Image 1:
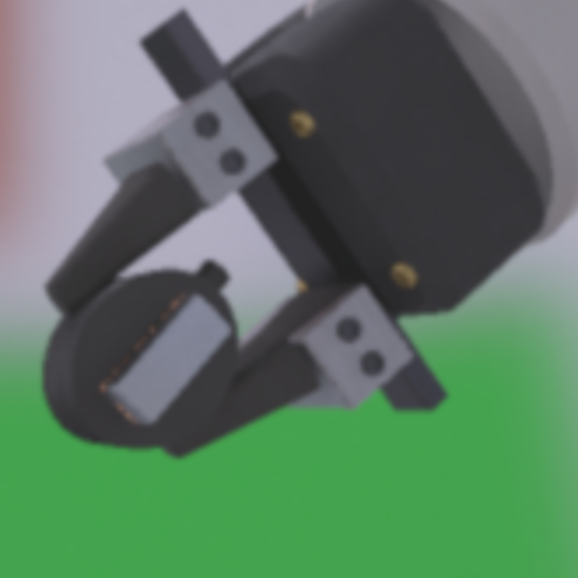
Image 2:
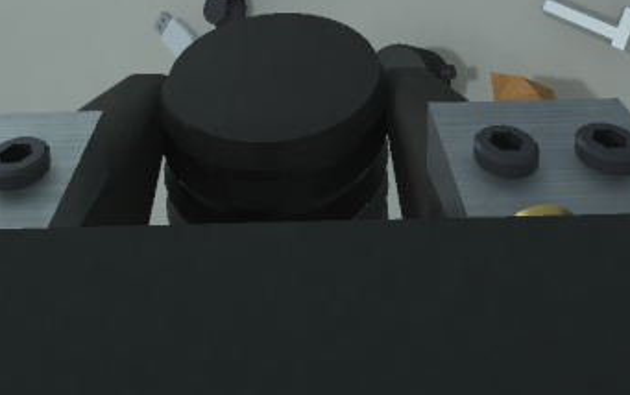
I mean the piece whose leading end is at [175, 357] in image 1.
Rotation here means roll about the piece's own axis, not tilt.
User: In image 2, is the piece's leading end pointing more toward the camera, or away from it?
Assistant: away

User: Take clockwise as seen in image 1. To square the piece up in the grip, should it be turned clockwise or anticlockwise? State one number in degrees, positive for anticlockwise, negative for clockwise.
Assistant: -9
